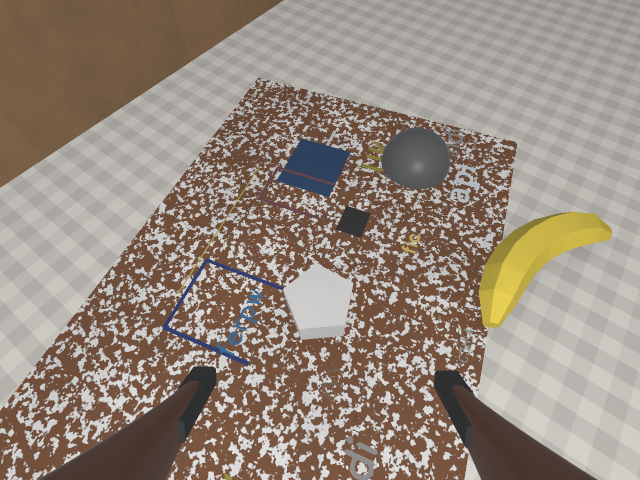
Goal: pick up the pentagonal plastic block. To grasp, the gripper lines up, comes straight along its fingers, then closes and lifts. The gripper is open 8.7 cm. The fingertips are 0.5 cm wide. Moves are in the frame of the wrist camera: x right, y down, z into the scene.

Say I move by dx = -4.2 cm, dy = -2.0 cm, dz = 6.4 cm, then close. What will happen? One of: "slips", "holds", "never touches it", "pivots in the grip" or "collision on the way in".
collision on the way in

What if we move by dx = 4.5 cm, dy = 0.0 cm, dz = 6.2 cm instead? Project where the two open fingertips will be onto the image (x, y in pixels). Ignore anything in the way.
(326, 333) and (477, 336)

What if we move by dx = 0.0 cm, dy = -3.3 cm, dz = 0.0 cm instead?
(216, 293) and (433, 296)

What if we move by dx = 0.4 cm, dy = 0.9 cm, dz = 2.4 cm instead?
(241, 375) and (426, 378)

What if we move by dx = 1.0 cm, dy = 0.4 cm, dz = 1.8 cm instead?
(250, 369) and (442, 372)
